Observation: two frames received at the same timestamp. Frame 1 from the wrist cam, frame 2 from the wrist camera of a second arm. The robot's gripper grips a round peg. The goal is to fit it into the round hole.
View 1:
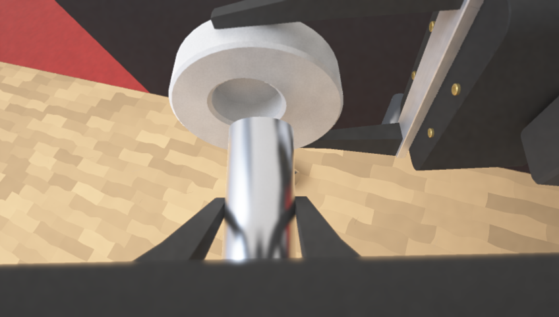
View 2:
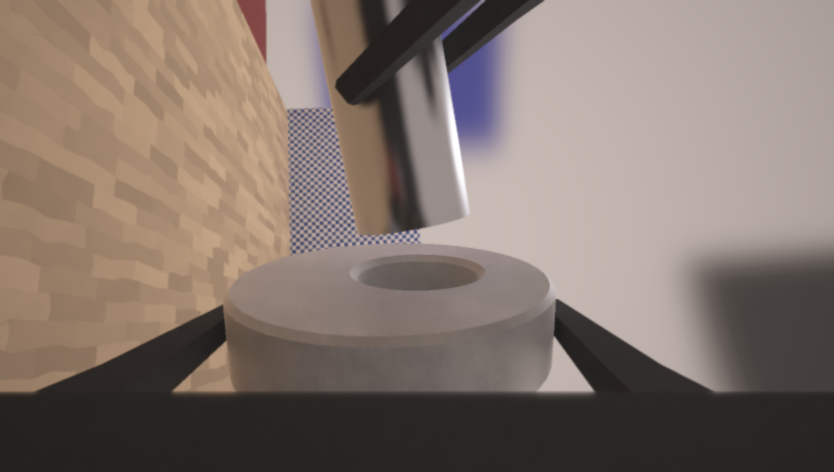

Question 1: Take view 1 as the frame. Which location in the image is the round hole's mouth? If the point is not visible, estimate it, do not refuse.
(247, 106)
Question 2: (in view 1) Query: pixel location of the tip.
(261, 131)
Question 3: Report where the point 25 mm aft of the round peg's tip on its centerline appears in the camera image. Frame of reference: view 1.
(260, 180)
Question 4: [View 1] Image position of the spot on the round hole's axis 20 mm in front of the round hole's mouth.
(245, 139)
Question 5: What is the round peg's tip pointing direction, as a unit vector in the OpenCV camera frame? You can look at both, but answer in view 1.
[-0.01, -0.95, 0.33]
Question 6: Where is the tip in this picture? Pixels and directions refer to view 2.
(413, 222)
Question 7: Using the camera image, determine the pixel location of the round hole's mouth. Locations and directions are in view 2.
(417, 269)
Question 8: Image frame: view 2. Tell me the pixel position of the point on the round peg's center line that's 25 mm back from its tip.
(396, 131)
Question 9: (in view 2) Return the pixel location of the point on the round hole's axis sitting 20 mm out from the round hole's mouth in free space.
(417, 203)
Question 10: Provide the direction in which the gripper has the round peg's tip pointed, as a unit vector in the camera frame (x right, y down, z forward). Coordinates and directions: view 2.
[0.17, 0.97, 0.14]
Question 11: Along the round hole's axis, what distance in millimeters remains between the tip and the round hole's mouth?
16 mm
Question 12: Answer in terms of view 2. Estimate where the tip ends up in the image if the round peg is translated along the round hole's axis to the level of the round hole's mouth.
(413, 276)
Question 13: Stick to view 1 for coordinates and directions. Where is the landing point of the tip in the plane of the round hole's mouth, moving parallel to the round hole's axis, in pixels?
(262, 106)
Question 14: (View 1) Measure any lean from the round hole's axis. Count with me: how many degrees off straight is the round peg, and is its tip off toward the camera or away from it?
10.0 degrees, toward the camera.
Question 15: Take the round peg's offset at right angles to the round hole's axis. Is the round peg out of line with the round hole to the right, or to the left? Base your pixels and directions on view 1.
right
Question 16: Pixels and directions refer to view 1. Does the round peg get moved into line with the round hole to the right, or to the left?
left
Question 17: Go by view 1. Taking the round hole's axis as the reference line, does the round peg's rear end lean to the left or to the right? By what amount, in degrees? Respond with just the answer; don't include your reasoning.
0.5° right
